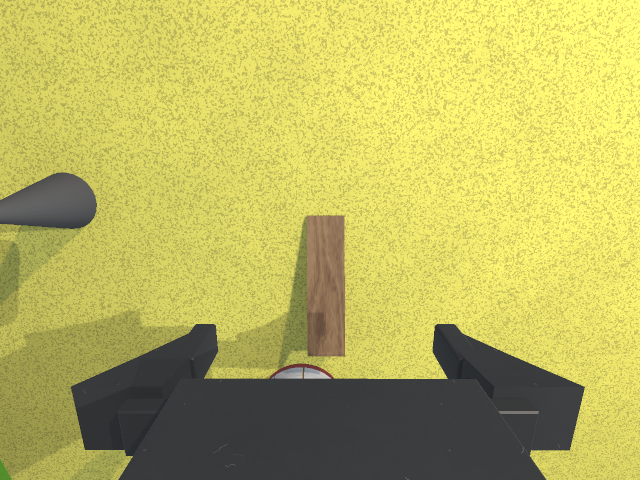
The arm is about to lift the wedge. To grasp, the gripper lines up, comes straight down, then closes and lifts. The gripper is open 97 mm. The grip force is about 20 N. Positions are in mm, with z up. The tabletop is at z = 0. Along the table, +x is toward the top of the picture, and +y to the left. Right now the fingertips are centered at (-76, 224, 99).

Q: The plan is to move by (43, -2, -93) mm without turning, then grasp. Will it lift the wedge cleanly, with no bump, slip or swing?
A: No.
